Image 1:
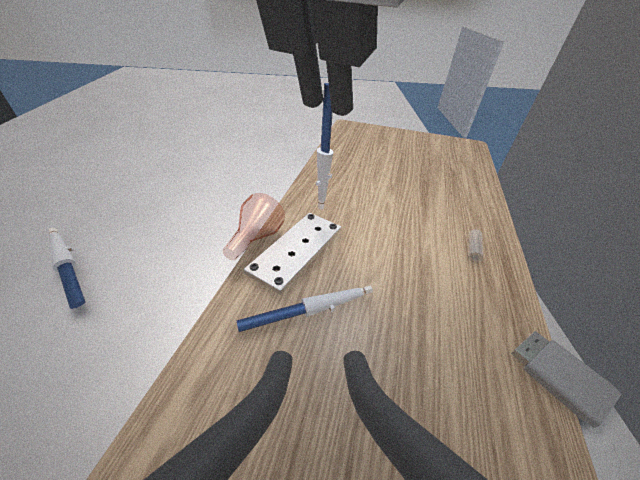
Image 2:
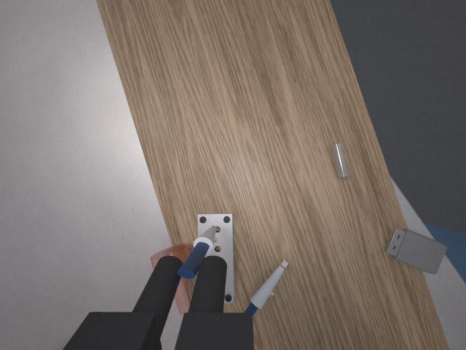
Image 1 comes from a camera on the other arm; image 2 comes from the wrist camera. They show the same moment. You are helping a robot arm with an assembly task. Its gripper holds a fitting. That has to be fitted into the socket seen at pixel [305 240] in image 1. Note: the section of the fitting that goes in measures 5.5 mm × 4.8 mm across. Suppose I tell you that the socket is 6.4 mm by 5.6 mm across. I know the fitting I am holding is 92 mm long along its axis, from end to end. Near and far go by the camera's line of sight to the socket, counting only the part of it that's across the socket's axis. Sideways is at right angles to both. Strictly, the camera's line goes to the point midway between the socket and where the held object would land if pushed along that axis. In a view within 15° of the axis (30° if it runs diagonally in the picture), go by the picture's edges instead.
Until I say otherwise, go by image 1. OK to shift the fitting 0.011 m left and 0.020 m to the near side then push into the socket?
Not yet. Twist the fitting 15° counterclockwise, as seen from its back end. Then make that move, and guide it straight in.
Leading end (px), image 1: [321, 207]
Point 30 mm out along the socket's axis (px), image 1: [306, 210]
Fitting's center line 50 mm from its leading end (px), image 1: [325, 149]
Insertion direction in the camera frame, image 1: [-0.05, 0.74, 0.67]
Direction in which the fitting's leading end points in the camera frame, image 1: [-0.05, 0.74, 0.67]
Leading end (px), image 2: [213, 228]
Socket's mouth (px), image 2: [217, 249]
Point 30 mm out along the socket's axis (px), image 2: [213, 260]
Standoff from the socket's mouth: 0.018 m
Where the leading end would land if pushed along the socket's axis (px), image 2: [215, 224]
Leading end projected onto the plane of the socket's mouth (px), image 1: [320, 225]
